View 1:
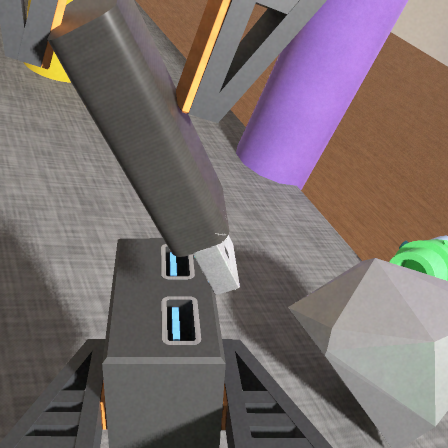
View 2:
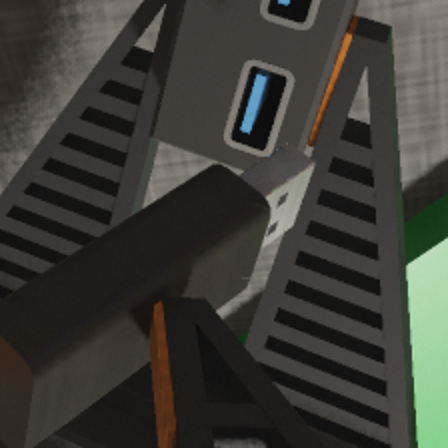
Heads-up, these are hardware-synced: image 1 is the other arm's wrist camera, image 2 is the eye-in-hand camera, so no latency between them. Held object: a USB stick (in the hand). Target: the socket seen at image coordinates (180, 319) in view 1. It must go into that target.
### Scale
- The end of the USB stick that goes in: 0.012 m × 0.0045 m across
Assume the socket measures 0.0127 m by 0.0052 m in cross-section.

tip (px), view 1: [224, 269]
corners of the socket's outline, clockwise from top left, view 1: [166, 299], [192, 299], [196, 341], [167, 341]
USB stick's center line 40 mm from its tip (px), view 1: [122, 73]
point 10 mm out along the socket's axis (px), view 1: [181, 276]
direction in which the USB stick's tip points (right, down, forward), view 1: [0.44, 0.71, 0.55]
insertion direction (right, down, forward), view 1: [0.02, 0.86, 0.51]
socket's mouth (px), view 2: [258, 109]
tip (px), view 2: [291, 184]
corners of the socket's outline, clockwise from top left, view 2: [251, 64], [288, 76], [264, 151], [229, 139]
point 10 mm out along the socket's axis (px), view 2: [241, 145]
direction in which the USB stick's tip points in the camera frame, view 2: [0.75, -0.38, 0.53]
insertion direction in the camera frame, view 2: [0.40, -0.46, 0.79]
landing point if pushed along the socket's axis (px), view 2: [309, 136]
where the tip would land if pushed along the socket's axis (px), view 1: [221, 324]
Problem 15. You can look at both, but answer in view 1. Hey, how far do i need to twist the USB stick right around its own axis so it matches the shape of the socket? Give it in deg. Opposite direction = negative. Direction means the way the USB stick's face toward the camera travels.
2
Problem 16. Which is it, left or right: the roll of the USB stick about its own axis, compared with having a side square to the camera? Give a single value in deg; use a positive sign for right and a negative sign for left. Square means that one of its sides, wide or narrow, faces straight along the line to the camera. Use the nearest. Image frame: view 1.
-13
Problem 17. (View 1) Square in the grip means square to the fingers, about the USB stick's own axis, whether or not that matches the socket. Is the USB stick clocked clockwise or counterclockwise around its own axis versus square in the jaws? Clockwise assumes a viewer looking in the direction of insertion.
clockwise
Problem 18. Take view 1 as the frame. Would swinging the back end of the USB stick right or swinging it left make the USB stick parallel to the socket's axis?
right
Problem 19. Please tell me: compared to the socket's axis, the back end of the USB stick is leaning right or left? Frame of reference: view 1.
left
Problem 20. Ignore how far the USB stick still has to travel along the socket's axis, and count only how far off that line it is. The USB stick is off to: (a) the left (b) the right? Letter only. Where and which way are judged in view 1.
b
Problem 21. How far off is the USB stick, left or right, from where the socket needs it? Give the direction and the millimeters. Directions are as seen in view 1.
7.8 mm right
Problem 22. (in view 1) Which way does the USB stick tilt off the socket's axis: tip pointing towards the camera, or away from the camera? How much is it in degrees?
away, 10°
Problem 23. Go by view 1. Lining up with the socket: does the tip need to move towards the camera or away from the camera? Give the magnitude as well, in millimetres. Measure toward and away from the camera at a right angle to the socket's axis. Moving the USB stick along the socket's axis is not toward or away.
away, 0.8 mm
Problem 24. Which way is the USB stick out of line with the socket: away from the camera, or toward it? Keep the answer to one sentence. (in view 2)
It is out of line away from the camera.
